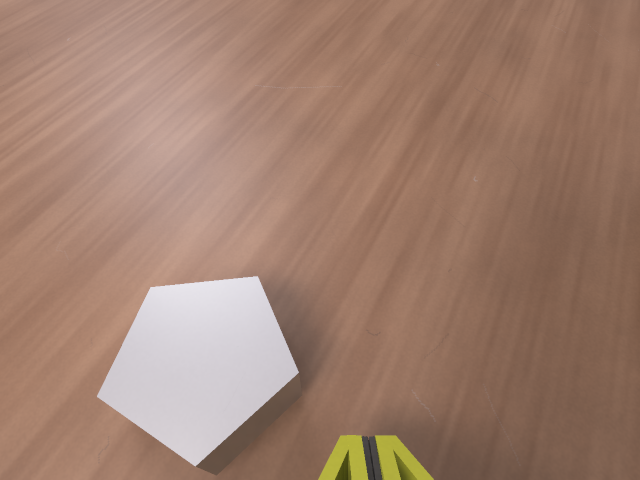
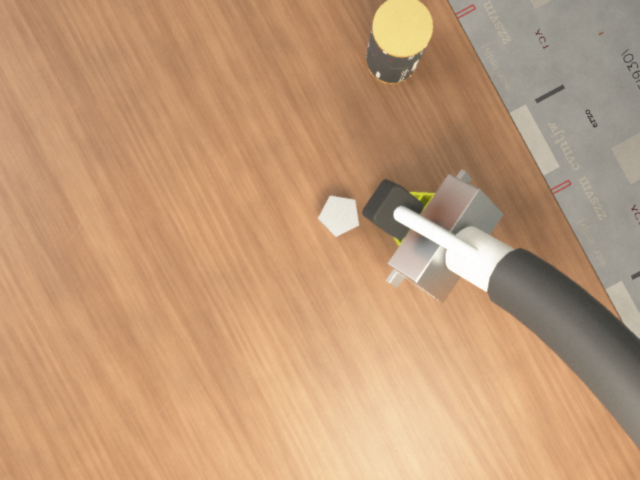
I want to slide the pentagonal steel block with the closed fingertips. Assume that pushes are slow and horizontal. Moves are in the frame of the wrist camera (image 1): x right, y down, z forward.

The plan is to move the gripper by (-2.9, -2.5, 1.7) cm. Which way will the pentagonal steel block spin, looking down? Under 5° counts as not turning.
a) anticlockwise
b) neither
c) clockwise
a

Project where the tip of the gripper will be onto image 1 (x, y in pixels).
(240, 332)

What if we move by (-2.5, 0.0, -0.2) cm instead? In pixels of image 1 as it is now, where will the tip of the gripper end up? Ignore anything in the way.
(242, 477)
